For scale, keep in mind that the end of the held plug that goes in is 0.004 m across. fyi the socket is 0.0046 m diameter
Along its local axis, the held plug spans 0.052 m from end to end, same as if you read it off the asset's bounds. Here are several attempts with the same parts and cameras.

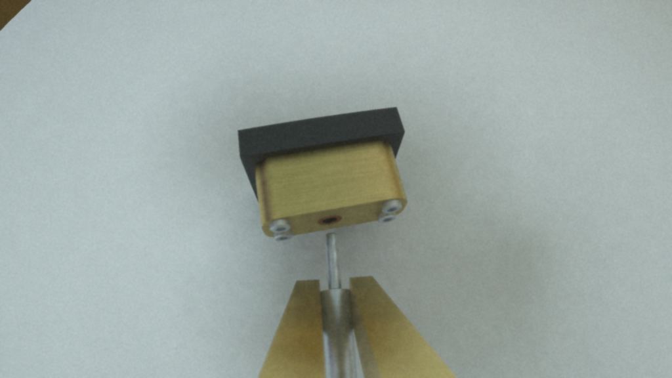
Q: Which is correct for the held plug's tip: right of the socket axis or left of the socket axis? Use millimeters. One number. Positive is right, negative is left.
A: -0.4

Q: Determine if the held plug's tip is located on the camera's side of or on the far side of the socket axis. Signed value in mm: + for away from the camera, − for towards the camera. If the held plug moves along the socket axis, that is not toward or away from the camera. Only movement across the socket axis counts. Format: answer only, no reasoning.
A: 5.7

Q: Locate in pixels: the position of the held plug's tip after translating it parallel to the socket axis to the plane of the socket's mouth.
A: [329, 226]

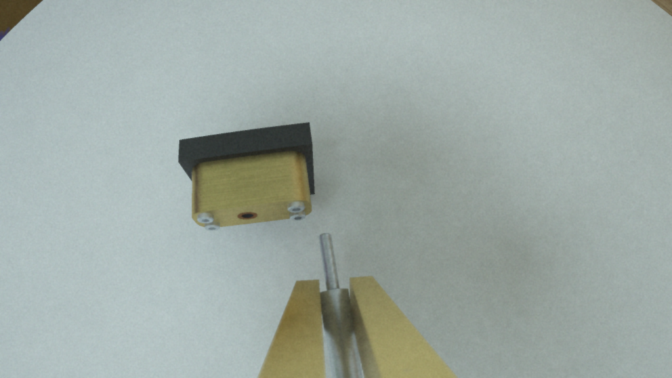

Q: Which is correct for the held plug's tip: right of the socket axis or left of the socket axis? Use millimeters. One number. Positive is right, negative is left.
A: 25.1

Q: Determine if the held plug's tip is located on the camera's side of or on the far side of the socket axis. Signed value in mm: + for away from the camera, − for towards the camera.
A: -17.3

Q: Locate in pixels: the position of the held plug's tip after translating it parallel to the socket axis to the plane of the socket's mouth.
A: [318, 189]

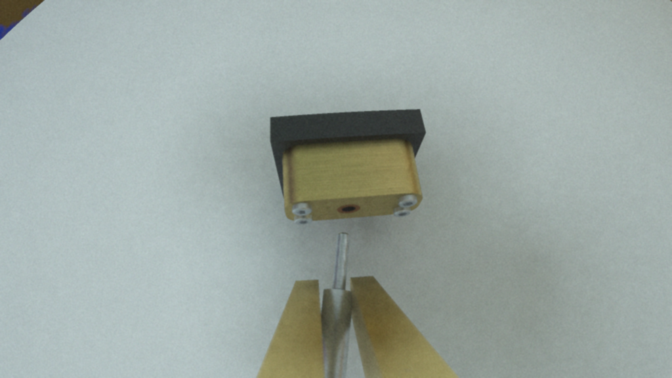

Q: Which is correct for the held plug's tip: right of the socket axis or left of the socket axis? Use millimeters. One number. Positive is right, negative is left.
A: -2.4

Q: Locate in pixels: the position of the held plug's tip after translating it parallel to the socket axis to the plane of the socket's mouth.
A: [341, 209]

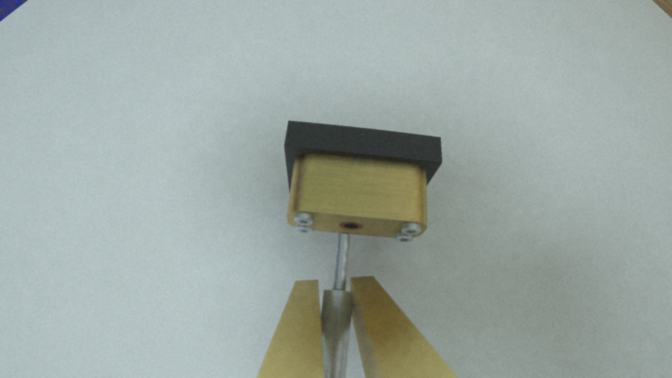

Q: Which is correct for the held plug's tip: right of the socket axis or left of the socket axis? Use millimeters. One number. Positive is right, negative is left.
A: -2.0

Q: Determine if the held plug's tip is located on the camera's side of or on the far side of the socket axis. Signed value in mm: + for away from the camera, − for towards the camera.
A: -1.2

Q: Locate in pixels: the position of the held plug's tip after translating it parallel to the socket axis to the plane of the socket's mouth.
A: [344, 224]

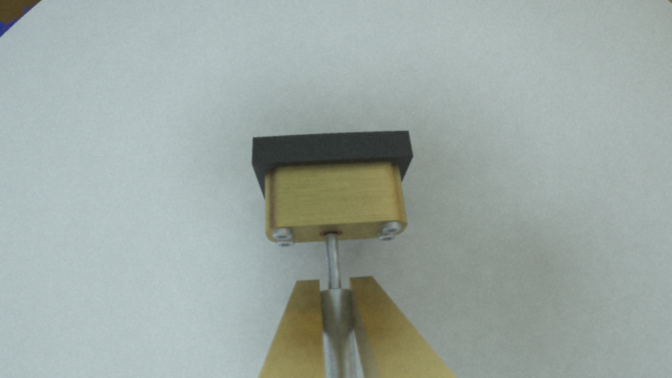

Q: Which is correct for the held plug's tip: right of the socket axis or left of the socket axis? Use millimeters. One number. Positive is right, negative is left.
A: 0.0

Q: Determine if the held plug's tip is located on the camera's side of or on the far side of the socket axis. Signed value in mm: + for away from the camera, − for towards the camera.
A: 0.0

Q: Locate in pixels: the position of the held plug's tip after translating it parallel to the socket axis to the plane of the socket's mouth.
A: [331, 233]

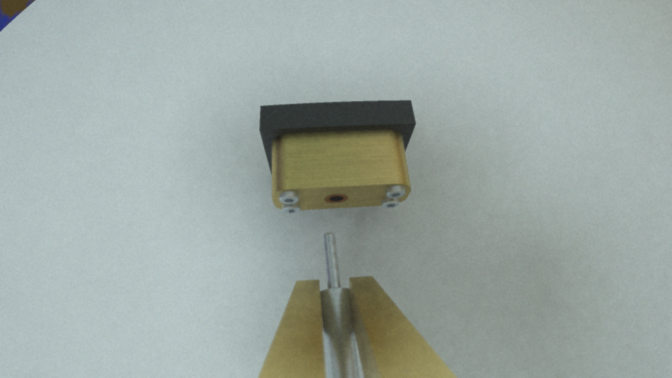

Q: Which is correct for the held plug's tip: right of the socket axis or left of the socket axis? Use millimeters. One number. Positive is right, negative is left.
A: -3.2

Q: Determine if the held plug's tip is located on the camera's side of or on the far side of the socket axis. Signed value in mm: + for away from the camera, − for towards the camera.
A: 2.3

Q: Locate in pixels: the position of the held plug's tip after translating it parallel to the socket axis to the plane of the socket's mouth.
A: [326, 202]
